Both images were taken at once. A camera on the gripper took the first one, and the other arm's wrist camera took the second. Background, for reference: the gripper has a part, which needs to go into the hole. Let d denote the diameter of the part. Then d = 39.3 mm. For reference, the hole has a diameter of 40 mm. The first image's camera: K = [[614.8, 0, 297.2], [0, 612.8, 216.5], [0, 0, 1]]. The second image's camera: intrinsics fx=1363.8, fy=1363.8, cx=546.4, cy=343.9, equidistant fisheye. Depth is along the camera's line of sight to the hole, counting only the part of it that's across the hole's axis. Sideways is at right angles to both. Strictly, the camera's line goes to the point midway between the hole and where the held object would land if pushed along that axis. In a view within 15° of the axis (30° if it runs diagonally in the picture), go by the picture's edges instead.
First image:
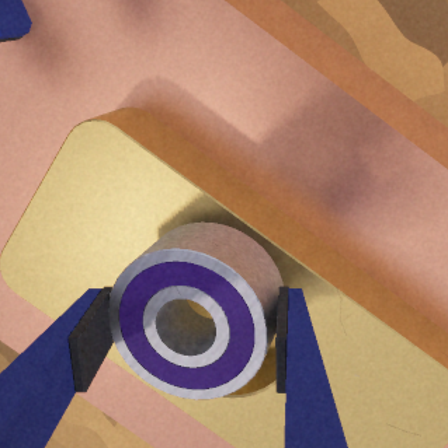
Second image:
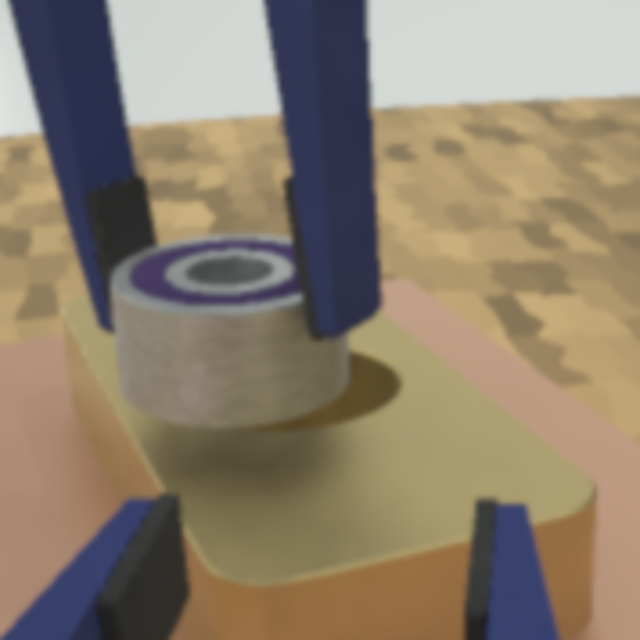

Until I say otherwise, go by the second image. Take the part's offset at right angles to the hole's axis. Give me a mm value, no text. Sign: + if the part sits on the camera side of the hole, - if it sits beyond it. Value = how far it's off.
13
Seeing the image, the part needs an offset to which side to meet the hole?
The right
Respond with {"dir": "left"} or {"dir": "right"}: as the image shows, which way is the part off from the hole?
{"dir": "left"}
